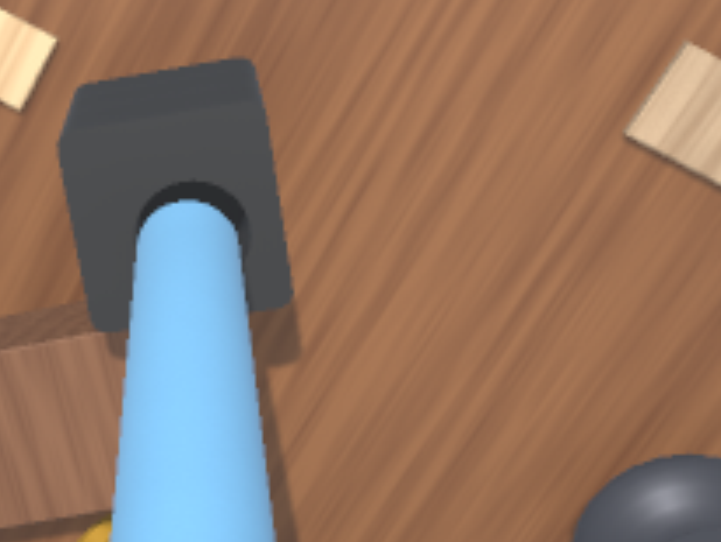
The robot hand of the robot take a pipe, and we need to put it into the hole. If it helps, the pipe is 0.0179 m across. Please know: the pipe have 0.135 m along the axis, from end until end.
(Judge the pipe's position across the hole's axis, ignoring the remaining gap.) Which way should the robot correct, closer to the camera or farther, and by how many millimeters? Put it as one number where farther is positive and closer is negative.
+1 mm
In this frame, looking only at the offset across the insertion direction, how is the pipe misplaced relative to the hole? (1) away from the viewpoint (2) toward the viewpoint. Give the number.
2
